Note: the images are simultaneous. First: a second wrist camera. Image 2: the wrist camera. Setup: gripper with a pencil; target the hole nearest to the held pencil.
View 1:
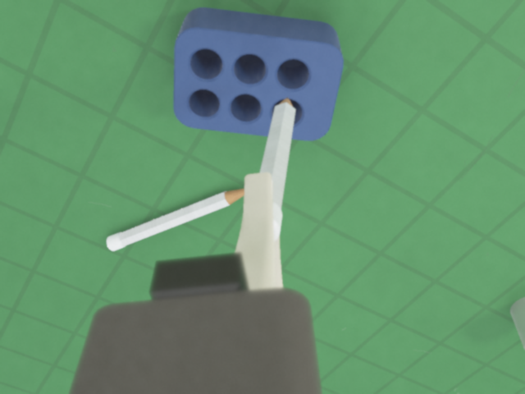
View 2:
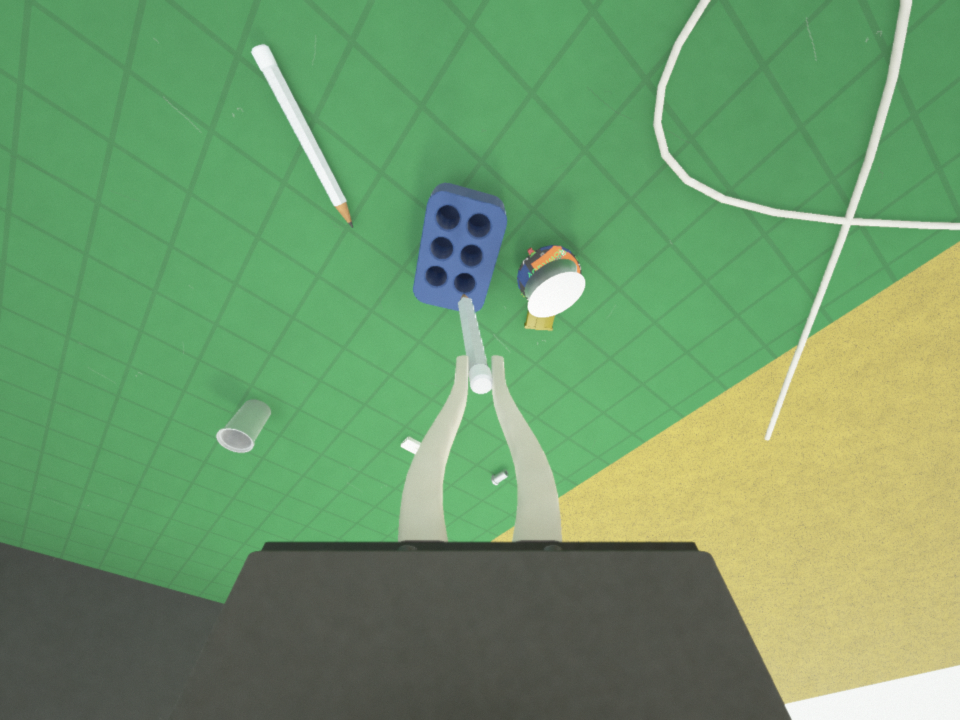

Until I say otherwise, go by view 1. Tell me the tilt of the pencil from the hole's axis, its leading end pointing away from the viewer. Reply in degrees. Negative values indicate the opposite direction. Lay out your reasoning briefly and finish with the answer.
Leading end at (287, 98)
50 mm back along its center line: (277, 150)
If it were straight, that would be at (288, 163)
The difference has a component of 13.0 px toward the viewer
At about 2.43 px/mm, that's 13.0 / 2.43 = 5.3 mm
Its rear end leans asin(5.3 / 50) = 6° that way, so its leading end points away from the viewer
Answer: 6
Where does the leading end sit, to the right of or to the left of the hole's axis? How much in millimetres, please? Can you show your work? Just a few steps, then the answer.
Leading end at (287, 98), hole at (293, 75)
Gap along the axis ≈ 22.3 mm
Pushed straight in, it lands at (286, 75)
Its miss has a component of 6.2 px to the left
Scale that way ≈ 2.21 px/mm
Offset = 6.2 / 2.21 = 2.8 mm
Answer: 2.8 mm left
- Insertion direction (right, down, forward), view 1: [0.03, -0.60, 0.80]
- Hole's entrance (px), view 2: (464, 283)
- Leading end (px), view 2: (463, 294)
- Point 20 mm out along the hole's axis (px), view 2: (463, 296)
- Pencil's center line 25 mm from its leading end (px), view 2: (466, 310)
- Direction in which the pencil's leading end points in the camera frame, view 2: [-0.11, -0.52, 0.85]
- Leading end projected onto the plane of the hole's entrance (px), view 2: (464, 279)
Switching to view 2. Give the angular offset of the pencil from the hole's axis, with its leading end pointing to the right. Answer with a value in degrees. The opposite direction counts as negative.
-6
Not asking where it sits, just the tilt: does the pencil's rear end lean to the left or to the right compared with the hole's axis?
Right
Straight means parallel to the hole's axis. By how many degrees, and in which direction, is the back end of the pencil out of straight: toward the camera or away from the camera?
4°, toward the camera
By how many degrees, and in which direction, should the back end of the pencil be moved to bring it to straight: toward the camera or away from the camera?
4°, away from the camera
